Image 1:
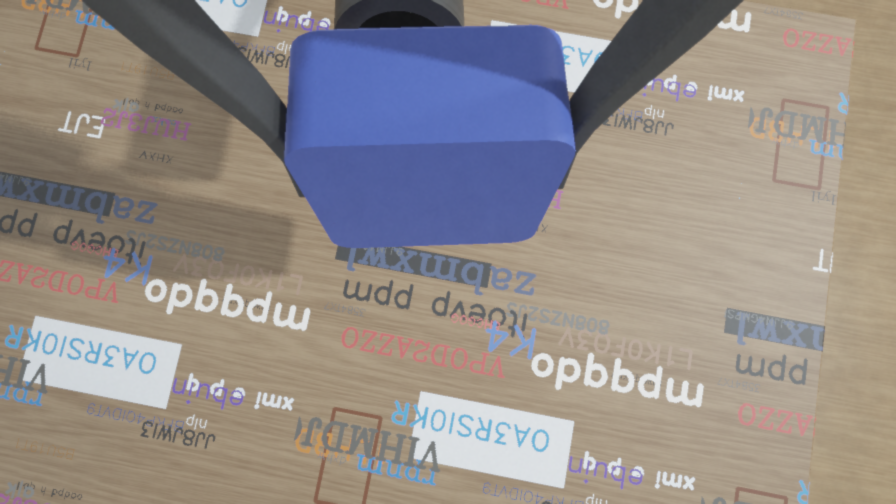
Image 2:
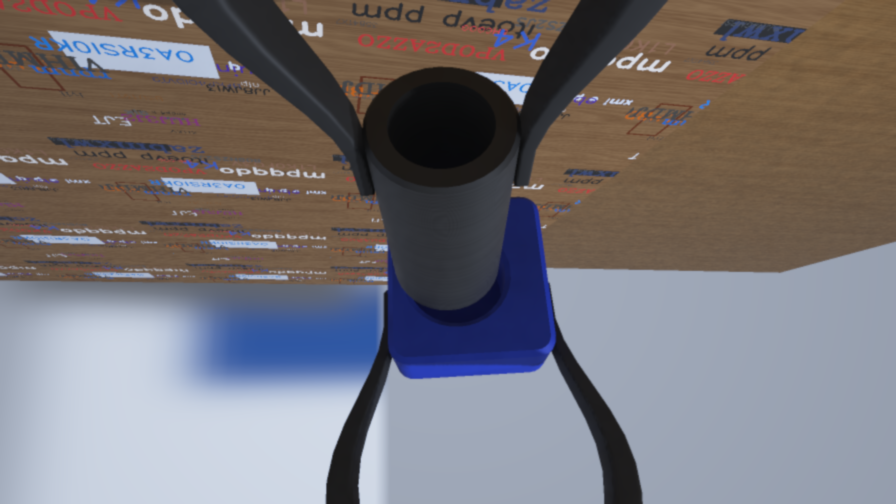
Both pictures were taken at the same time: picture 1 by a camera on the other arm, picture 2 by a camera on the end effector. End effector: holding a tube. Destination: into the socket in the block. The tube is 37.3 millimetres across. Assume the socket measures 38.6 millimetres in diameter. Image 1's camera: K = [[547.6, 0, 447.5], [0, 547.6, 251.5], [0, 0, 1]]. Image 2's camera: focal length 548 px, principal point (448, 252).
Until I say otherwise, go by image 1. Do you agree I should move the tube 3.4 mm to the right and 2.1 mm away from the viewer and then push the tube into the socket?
Yes. It's already straight, so go ahead.
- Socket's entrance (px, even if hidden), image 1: (413, 105)
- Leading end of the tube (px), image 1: (400, 43)
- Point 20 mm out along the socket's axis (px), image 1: (412, 45)
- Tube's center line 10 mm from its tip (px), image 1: (400, 15)
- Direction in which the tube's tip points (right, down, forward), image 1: [0.03, 0.95, -0.32]
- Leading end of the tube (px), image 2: (446, 260)
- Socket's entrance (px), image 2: (456, 273)
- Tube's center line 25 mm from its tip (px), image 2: (445, 227)
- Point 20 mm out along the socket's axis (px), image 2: (455, 253)
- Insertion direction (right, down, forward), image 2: [0.02, 0.41, 0.91]
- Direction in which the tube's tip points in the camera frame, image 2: [0.01, 0.43, 0.90]
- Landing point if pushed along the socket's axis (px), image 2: (447, 279)
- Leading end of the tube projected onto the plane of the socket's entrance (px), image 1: (401, 101)

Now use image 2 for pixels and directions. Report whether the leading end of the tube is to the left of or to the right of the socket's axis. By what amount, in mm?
3.3 mm left

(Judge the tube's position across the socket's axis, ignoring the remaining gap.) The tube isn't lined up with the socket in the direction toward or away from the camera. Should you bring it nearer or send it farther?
Farther

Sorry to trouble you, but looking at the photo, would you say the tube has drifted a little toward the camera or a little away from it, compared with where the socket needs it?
toward
